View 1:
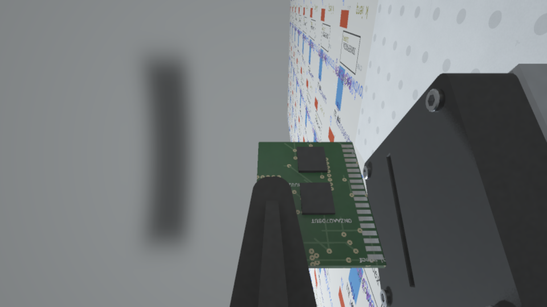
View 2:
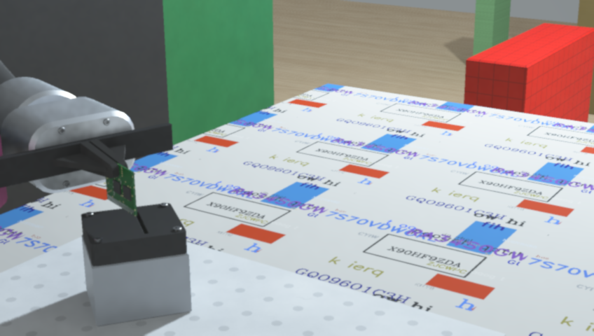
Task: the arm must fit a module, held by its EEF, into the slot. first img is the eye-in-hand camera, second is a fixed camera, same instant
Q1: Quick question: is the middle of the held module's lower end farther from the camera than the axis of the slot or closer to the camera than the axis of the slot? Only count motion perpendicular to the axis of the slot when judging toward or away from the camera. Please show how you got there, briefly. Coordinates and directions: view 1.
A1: View 1: leading end at [366, 194], slot at [399, 214]
View 2: leading end at [121, 207], slot at [141, 222]
Let g be the gap along the axis, d the offset away from view 1's camera, and s the offset downward in view 1
s ≈ -6.0 mm
In view 1 it looks 7.9 mm out along the axis: 0.91 g + 0.41 d + 0.01 s = 7.9
In view 2 it looks -12.1 mm across the axis (right is positive): 1.0 d + 0.07 s = -12.1
Solving: g = 14.0 mm, d = -11.7 mm
Answer: closer
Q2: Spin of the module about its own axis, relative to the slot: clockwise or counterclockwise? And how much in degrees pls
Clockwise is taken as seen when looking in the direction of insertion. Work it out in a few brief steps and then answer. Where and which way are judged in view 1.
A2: Across its leading end, its midline runs from [352, 143] to [385, 266]
Matched to the slot, that would run from [357, 131] to [377, 271]
So it's rolled about 19° counterclockwise
Answer: 19° counterclockwise
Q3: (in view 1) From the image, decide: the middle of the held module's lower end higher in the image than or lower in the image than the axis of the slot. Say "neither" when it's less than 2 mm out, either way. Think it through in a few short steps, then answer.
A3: Leading end at [366, 194], slot at [399, 214]
Gap along the axis ≈ 14.0 mm
Pushed straight in, it lands at [416, 194]
Its miss has a component of 20.3 px up in the image
Scale that way ≈ 3.4 px/mm
Offset = 20.3 / 3.4 = 6.0 mm
Answer: higher
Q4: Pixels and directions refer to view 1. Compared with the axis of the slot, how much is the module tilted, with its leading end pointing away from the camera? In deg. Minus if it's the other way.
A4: 0
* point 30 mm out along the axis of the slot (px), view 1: [305, 214]
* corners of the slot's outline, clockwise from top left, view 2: [134, 212], [137, 211], [148, 233], [144, 233]
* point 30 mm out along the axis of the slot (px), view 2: [138, 181]
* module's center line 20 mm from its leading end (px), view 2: [119, 179]
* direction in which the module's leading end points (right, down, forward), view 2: [0.01, 0.94, 0.33]
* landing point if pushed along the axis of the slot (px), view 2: [123, 226]
